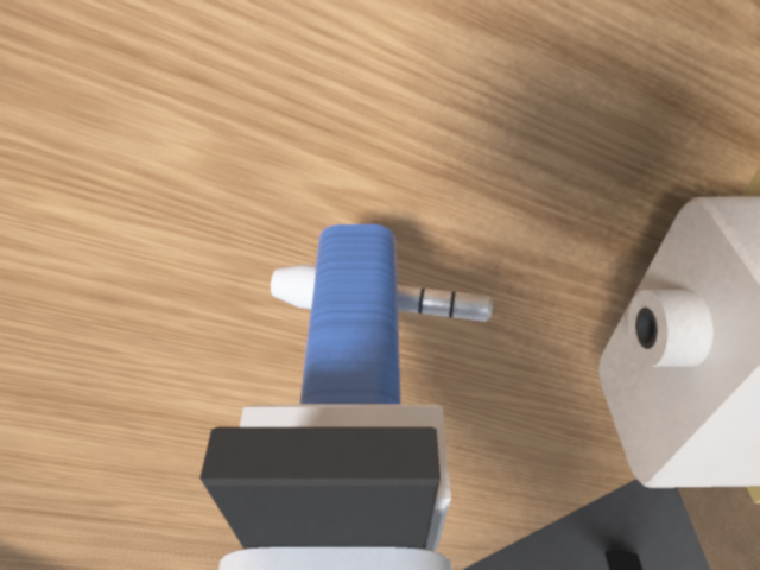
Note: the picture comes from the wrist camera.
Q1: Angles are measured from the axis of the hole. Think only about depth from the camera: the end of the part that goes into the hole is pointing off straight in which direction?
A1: Toward the camera
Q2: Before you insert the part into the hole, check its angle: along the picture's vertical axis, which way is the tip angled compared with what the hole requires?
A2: Down
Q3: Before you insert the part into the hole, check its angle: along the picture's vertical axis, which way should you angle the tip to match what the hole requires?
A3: Up
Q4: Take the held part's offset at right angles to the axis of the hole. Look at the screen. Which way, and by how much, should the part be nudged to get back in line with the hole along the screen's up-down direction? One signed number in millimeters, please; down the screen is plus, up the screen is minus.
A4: +5 mm
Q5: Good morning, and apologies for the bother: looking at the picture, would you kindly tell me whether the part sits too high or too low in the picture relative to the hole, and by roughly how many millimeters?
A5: Too high, by 5 mm
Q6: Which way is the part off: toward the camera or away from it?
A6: Away from the camera, 7 mm.
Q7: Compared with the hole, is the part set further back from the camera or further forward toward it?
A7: Further back
